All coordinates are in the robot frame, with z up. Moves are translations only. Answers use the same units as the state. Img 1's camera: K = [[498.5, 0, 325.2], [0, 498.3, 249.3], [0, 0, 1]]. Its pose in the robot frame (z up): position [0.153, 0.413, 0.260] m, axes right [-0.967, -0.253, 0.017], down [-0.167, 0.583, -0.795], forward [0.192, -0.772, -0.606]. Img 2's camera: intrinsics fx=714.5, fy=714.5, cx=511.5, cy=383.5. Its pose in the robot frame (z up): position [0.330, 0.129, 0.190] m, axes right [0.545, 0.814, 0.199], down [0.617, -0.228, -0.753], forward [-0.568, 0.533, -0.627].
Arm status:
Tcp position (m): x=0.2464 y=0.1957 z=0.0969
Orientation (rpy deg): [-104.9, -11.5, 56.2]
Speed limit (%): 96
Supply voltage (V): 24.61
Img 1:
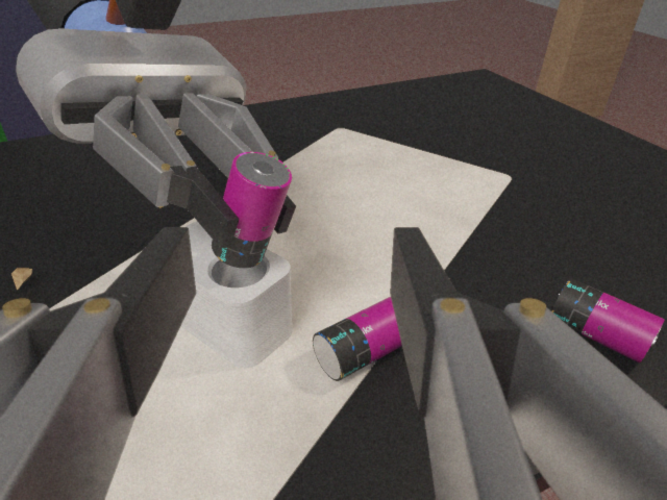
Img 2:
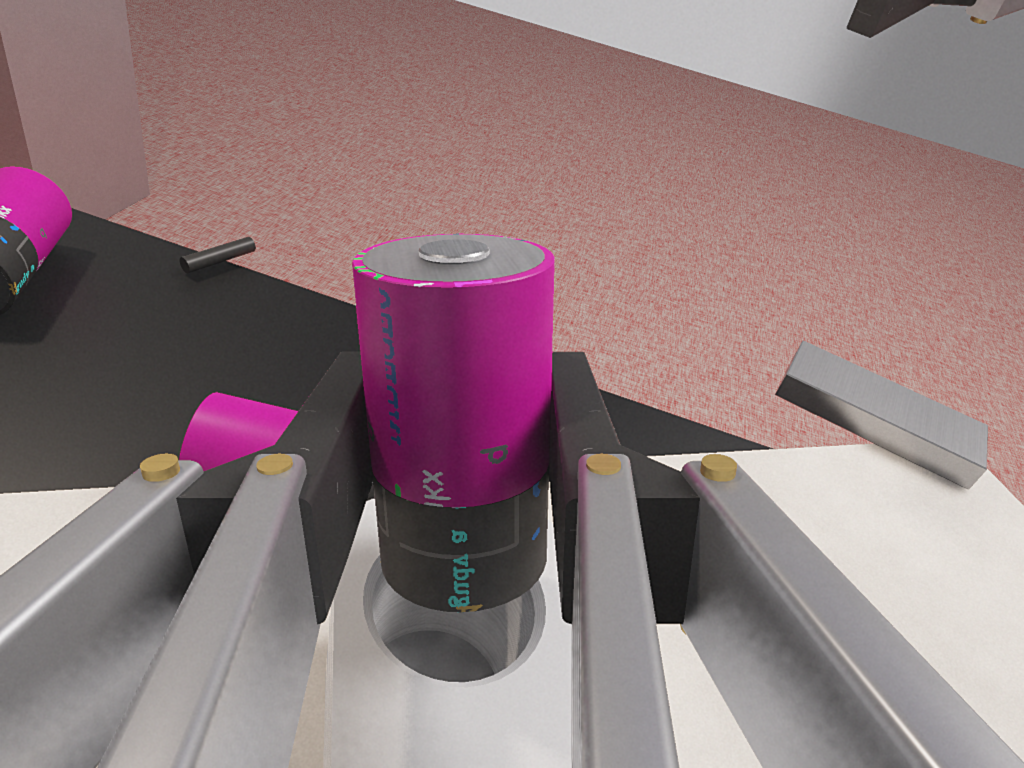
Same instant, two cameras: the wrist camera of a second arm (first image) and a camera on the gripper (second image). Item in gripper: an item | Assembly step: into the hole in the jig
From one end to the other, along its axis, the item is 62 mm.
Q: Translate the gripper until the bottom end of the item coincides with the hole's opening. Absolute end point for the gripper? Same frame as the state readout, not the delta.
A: x=0.2471 y=0.1960 z=0.0825
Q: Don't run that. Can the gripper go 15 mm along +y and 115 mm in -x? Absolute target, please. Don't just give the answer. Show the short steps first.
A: Now at x=0.2464 y=0.1957 z=0.0969
Move by x=-0.1150 y=0.0150 z=0.0000
x: 0.2464 - 0.1150 = 0.1314
y: 0.1957 + 0.0150 = 0.2107
z: 0.0969 + 0.0000 = 0.0969
So: x=0.1314 y=0.2107 z=0.0969
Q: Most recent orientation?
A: [-104.9, -11.5, 56.2]
